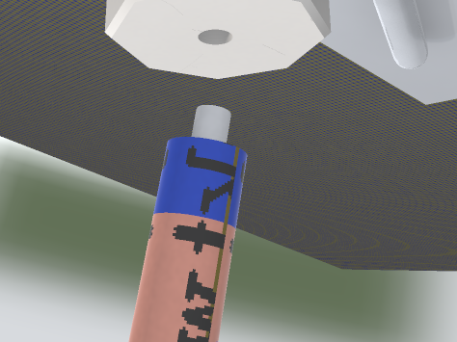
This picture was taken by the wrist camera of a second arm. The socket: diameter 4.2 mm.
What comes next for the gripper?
Swing the grasped component's back end 9° right and 2° closer to the camera, pivoting on its tip. Shift the grasped component 1.9 mm farther from the camera. Then push it straight in.
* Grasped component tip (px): (214, 110)
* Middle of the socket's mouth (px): (215, 37)
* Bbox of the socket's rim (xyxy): [198, 29, 232, 44]
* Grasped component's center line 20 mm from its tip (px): (181, 294)
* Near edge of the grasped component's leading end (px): (213, 105)
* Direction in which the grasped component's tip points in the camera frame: [0.16, -0.93, 0.34]
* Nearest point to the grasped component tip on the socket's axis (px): (215, 116)
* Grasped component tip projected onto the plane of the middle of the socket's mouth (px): (214, 30)
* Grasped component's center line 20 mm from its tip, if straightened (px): (213, 296)
